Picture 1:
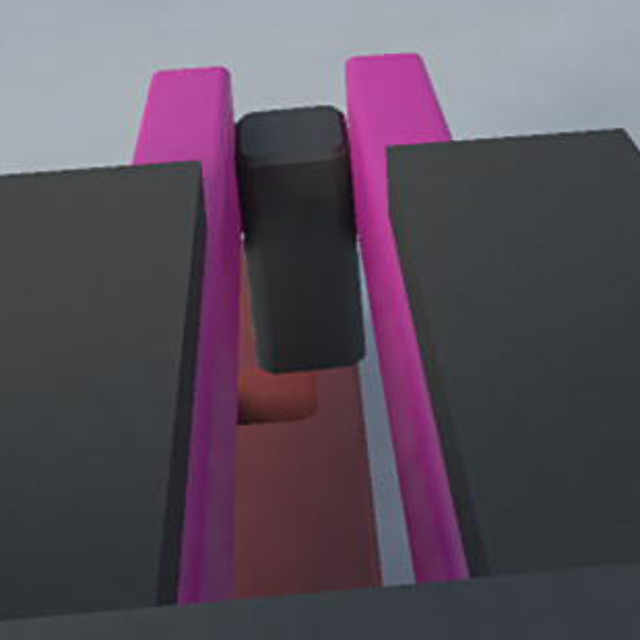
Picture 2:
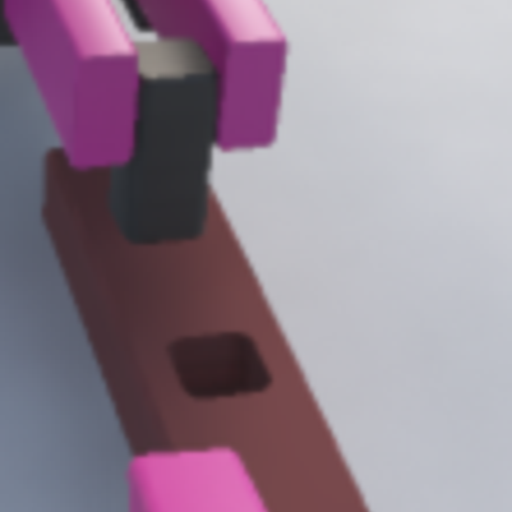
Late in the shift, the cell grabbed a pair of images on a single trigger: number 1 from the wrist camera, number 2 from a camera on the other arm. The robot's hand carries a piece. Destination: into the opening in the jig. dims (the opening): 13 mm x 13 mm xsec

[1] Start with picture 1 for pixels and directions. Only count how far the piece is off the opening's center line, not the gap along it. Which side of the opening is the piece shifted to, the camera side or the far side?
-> The camera side, 14.8 mm.

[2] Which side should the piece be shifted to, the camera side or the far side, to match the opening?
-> The far side, 14.8 mm.

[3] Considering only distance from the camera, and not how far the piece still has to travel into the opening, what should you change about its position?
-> Move it farther from the camera

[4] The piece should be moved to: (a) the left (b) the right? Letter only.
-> a

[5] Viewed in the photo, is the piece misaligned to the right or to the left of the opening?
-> Right

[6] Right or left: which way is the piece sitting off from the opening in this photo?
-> right

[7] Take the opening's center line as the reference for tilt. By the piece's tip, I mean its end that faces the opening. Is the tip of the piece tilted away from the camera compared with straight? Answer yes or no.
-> yes

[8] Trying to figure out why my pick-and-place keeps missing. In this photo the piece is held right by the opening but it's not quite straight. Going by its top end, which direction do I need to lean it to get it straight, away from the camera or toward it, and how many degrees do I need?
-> Away from the camera, 5°
